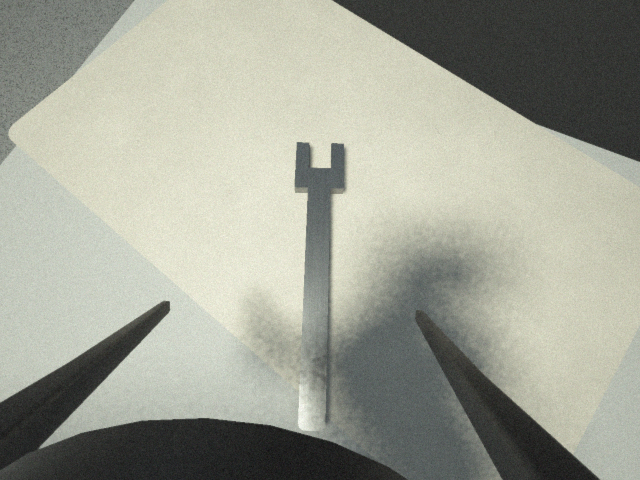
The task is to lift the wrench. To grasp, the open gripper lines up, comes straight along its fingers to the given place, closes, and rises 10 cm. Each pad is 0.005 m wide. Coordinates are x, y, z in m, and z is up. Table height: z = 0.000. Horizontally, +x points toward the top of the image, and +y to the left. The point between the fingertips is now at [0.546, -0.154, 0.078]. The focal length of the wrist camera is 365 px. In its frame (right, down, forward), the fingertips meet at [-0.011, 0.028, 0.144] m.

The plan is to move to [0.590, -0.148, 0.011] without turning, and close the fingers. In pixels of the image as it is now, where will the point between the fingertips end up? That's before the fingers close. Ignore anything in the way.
[291, 249]

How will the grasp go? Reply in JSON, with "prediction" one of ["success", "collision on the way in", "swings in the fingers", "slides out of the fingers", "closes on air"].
{"prediction": "closes on air"}

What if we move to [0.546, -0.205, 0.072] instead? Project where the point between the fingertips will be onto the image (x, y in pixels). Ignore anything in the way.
[418, 311]

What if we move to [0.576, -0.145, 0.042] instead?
[281, 258]

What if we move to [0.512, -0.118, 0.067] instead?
[202, 398]

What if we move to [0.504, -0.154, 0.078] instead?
[290, 425]

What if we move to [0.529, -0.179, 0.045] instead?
[348, 355]

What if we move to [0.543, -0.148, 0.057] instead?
[282, 322]

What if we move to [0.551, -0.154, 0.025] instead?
[298, 311]
